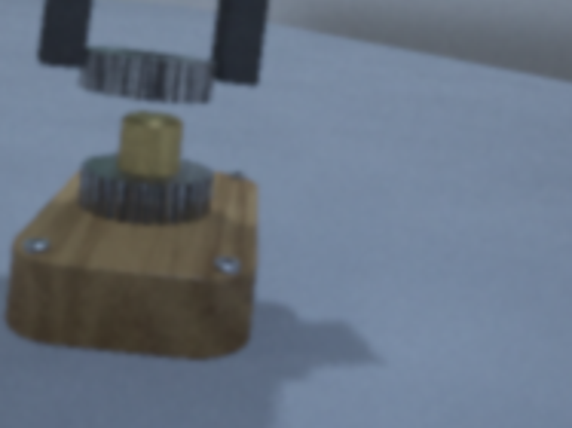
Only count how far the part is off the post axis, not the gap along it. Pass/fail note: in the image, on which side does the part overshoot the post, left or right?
Left

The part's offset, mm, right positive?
-2 mm

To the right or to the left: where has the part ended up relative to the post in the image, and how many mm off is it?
To the left, 2 mm

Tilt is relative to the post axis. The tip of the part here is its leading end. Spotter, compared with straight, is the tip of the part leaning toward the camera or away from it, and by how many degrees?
Toward the camera, 2.2°
